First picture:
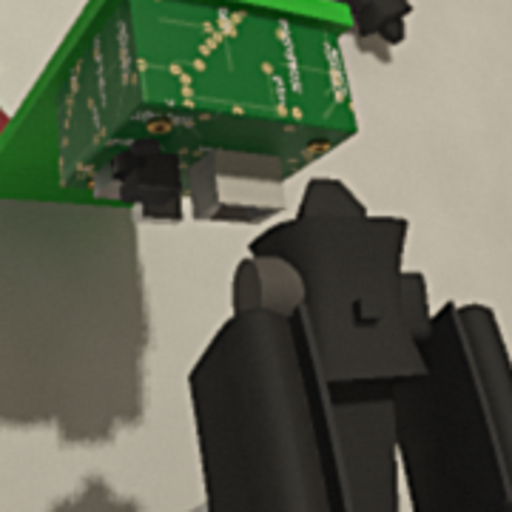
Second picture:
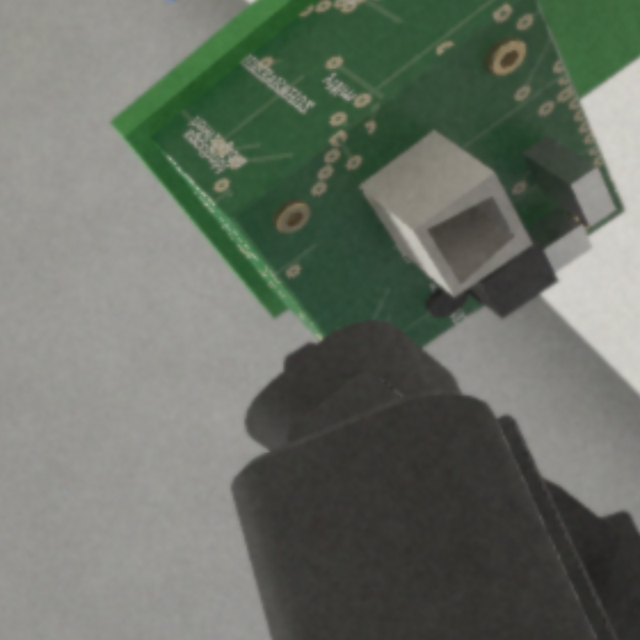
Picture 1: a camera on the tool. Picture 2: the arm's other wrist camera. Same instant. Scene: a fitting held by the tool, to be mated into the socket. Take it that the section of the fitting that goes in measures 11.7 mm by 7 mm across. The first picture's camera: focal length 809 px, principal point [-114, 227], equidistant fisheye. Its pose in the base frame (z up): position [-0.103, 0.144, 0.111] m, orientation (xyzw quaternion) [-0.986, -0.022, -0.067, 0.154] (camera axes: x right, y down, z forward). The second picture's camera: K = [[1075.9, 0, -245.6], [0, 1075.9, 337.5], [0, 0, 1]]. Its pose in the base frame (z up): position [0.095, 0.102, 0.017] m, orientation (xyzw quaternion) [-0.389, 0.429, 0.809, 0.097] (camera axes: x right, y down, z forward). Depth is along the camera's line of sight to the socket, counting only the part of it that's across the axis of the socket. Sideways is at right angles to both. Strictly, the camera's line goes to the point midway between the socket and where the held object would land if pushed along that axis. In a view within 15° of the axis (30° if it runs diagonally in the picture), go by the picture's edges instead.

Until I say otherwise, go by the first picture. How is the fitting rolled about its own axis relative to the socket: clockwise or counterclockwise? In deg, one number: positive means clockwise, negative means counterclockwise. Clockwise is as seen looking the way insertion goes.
-9
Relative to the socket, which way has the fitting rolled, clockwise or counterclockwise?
counterclockwise
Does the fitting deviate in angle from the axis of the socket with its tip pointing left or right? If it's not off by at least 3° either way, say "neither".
neither
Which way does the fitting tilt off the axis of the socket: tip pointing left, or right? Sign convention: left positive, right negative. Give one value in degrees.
0
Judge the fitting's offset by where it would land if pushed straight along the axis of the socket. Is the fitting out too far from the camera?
No
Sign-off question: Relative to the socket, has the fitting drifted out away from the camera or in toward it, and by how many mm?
In toward the camera, 16.4 mm
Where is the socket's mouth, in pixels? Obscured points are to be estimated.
[239, 214]
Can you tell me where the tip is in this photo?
[320, 181]
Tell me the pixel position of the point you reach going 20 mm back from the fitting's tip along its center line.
[337, 305]
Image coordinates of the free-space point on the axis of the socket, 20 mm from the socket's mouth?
[250, 323]
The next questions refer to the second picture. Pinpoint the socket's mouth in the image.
[473, 237]
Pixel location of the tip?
[306, 356]
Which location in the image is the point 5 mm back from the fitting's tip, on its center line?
[331, 383]
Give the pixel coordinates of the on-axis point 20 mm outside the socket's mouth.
[611, 345]
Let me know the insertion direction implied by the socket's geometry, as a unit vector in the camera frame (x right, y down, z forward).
[-0.18, -0.61, 0.77]
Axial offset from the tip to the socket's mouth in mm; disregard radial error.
1.8 mm
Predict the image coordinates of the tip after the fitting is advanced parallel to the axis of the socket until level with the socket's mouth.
[298, 347]
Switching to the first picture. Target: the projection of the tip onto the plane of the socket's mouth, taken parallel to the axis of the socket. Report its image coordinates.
[318, 171]
